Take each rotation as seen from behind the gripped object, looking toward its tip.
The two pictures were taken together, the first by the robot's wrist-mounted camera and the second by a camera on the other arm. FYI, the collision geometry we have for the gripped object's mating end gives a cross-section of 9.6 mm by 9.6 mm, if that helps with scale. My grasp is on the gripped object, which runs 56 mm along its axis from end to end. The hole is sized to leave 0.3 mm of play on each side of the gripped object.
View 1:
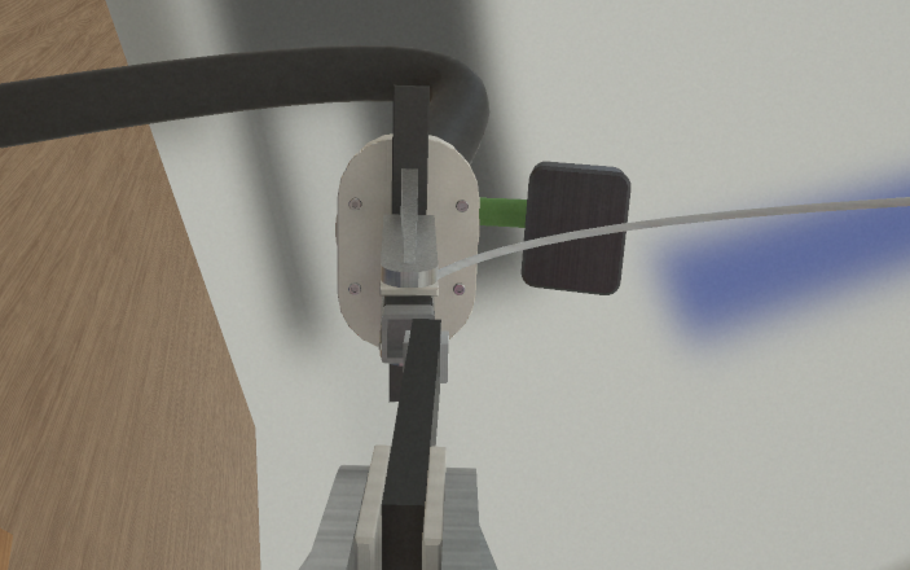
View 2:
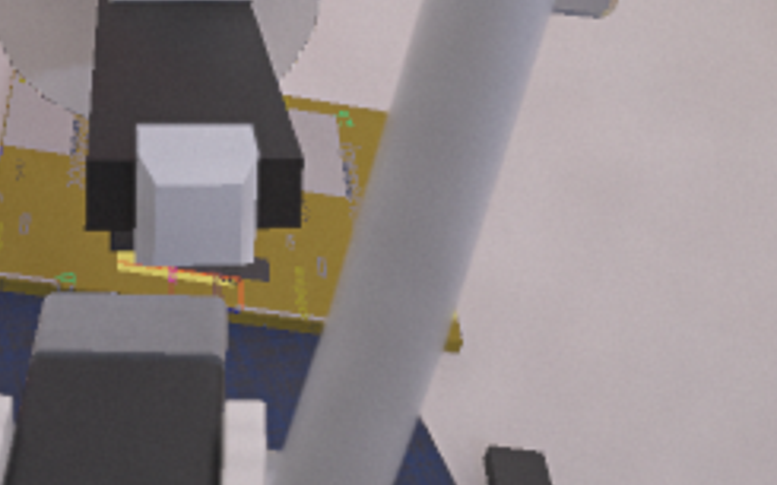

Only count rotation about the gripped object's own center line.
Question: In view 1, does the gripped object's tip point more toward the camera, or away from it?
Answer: Away
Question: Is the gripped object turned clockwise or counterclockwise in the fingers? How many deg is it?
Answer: 0.0°
